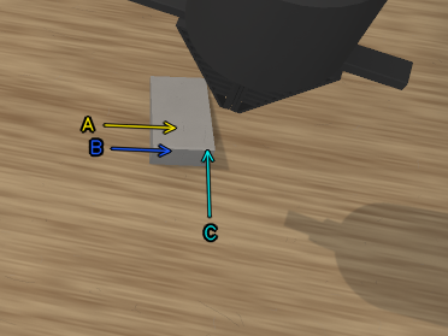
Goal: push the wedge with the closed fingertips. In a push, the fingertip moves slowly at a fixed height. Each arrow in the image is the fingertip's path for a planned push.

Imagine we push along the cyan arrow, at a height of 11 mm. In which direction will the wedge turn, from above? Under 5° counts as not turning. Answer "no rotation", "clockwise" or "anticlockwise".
anticlockwise
